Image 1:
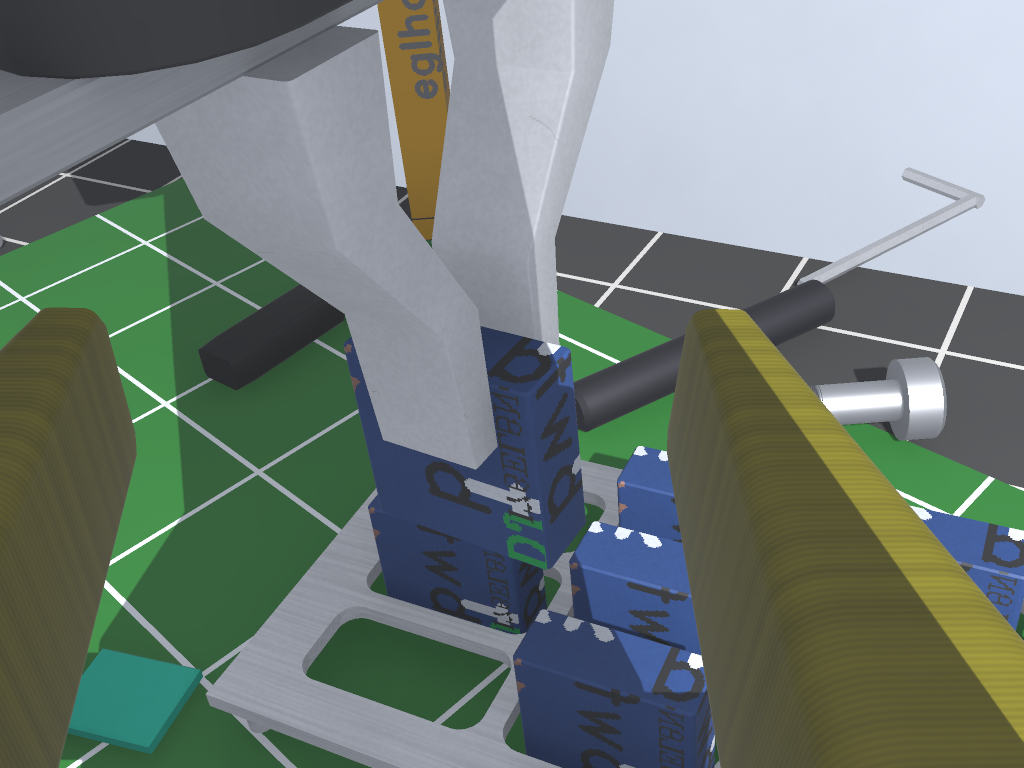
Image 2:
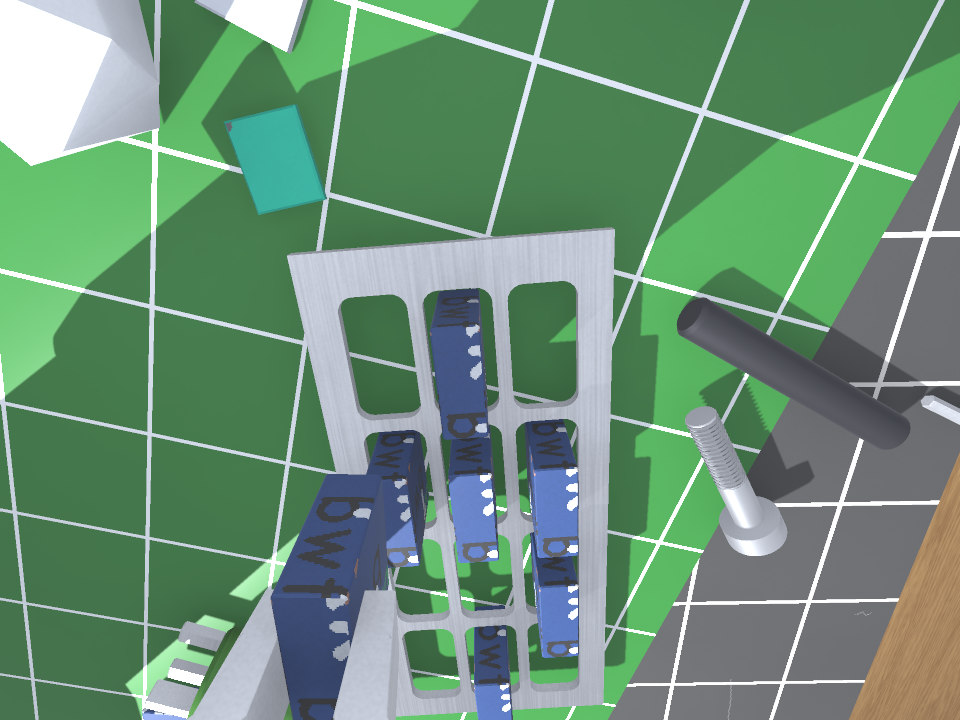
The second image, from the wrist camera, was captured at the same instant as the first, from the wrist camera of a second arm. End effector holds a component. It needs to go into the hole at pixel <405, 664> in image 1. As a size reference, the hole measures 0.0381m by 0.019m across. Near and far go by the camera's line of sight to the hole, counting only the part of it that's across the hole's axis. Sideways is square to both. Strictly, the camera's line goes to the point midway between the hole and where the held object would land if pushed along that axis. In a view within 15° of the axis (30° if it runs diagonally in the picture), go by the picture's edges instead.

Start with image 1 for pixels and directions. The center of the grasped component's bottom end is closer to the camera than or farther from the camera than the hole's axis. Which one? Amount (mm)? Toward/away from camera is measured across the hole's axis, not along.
closer, 13.6 mm
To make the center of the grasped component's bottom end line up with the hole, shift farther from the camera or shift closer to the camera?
farther
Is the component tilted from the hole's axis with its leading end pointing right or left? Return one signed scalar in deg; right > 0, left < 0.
0.6
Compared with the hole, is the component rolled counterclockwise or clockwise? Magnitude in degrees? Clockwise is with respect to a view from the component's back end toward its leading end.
clockwise, 5.6°
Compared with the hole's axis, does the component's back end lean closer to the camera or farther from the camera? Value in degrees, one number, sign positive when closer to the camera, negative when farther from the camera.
-0.3
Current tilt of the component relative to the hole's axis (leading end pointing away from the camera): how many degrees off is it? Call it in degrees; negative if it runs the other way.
-0.3
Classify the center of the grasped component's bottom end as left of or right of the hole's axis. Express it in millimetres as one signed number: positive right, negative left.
17.1
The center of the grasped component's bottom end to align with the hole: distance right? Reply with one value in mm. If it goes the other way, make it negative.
-17.1
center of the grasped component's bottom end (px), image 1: (481, 516)
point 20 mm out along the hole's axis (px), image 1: (388, 588)
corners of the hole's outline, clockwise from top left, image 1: (347, 601), (519, 655), (472, 736), (292, 672)
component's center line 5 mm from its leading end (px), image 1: (477, 492)
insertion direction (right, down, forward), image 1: [0.09, 0.81, 0.58]
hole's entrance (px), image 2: (381, 360)
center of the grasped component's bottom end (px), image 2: (358, 532)
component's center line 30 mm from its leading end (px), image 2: (321, 655)
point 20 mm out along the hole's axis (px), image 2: (367, 392)
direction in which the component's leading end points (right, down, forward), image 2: [0.00, -0.39, 0.92]
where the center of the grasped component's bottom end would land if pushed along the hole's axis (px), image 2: (389, 427)
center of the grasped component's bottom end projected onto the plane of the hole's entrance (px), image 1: (508, 702)
